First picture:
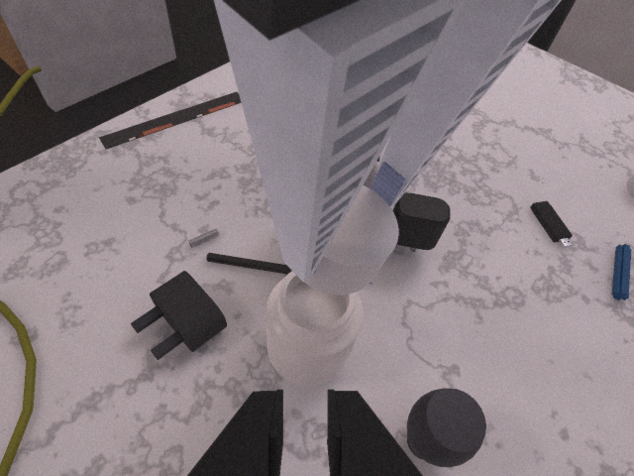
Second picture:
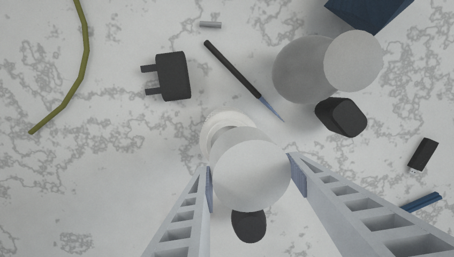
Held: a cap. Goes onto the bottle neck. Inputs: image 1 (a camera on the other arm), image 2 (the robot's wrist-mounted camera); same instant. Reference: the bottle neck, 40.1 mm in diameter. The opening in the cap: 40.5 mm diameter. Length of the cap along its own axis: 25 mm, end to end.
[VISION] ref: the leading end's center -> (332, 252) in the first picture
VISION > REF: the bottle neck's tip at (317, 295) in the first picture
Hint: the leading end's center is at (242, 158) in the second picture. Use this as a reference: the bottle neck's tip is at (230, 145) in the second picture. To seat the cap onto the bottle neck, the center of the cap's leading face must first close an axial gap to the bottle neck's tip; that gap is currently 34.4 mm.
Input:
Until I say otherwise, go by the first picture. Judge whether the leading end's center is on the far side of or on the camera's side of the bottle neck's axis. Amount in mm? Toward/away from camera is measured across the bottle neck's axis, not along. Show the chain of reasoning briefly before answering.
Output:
The first picture: leading end at (332, 252), bottle neck at (317, 295)
The second picture: leading end at (242, 158), bottle neck at (230, 145)
Let g be the gap along the axis, d the offset away from the first picture's camera, and s the offset to the right in the first picture
s ≈ 3.2 mm
In the first picture it looks 20.5 mm out along the axis: 0.47 g + 0.88 d - 0.01 s = 20.5
In the second picture it looks 9.3 mm out along the axis: 0.27 g - 0.5 d + 0.82 s = 9.3
Solving: g = 34.2 mm, d = 5.1 mm
Final answer: 5.1 mm to the far side
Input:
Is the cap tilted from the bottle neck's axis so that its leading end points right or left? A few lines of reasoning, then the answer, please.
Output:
Leading end at (332, 252)
20 mm back along its center line: (345, 227)
If it were straight, that would be at (338, 225)
The difference has a component of 7.3 px right
At about 2.4 px/mm, that's 7.3 / 2.4 = 3.0 mm
Its tail end leans asin(3.0 / 20) = 9° that way, so its leading end points left
Final answer: Left
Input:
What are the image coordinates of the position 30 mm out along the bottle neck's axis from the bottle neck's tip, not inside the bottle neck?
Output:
(323, 264)
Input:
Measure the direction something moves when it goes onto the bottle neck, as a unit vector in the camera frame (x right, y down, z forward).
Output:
[-0.08, 0.58, 0.81]
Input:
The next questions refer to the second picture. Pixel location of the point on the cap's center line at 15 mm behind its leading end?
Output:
(248, 169)
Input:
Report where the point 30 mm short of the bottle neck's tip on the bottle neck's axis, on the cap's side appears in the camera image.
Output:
(233, 157)
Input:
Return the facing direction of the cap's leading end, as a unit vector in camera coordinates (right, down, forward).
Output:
[-0.13, -0.30, 0.94]
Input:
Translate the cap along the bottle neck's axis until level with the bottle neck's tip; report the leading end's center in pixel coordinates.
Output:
(237, 144)
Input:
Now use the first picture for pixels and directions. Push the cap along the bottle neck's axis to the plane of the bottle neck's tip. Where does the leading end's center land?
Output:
(325, 288)
